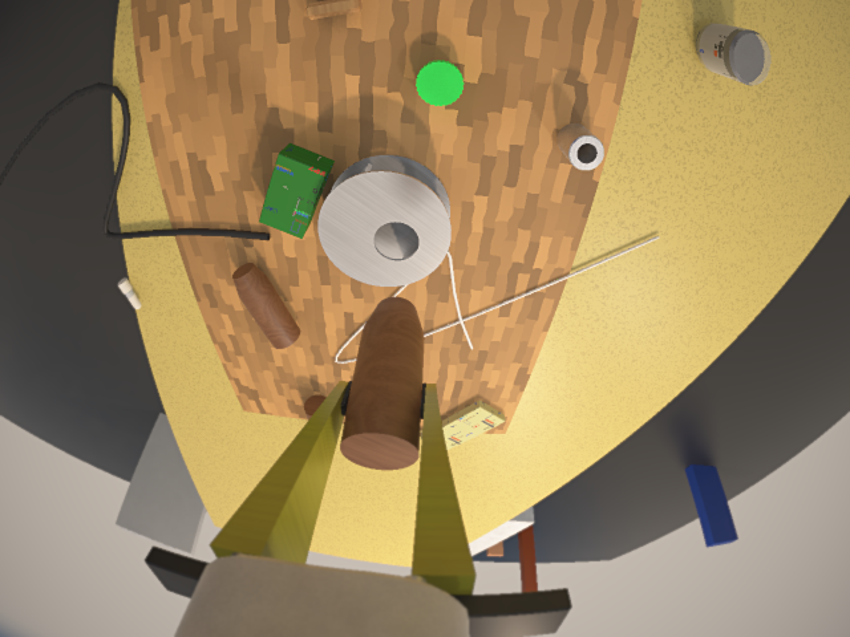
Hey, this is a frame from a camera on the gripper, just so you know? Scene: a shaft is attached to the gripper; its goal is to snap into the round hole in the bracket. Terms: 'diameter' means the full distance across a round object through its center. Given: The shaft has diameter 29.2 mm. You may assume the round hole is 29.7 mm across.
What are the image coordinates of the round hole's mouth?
x=396, y=241

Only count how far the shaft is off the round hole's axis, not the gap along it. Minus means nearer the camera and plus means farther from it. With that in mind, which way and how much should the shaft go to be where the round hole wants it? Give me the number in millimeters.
+6 mm

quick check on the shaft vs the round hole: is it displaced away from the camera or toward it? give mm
toward the camera, 6 mm

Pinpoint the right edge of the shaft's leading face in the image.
x=416, y=315

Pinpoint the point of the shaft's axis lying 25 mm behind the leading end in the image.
x=391, y=349

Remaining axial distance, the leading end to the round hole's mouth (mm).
74 mm

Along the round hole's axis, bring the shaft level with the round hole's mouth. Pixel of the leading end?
x=406, y=235

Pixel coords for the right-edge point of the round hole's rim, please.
x=418, y=245

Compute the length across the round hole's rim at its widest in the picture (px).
45

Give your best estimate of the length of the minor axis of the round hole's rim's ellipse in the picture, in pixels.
38

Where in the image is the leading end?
x=396, y=312
